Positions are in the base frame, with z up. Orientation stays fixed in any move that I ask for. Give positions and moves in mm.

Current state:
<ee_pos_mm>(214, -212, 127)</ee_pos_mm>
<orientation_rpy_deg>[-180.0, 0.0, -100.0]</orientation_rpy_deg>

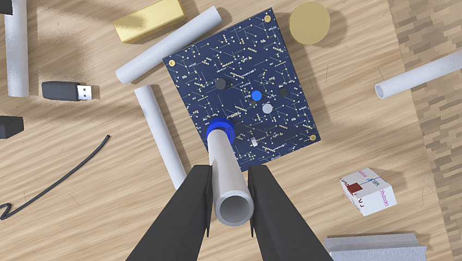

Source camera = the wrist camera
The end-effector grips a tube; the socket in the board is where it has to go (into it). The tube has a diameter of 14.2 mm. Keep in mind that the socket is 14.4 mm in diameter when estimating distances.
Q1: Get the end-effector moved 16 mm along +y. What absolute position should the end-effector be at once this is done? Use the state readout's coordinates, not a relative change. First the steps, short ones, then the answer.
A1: Now at (214, -212, 127)
Move by (0, 16, 0)
x: 214 + 0 = 214
y: -212 + 16 = -196
z: 127 + 0 = 127
So: (214, -196, 127)
